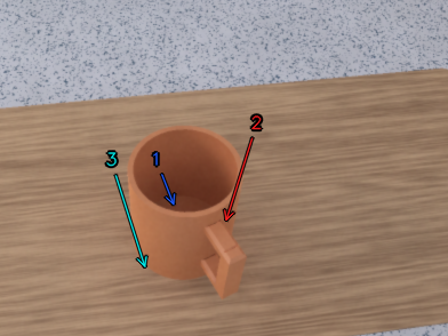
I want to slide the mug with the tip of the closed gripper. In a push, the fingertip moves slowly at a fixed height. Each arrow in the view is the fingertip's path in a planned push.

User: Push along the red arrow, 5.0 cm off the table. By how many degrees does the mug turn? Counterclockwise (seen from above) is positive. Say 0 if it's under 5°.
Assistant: -31

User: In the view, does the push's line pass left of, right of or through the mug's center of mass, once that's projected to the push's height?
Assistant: Right of it

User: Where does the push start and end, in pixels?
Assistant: From (252, 137) to (226, 220)
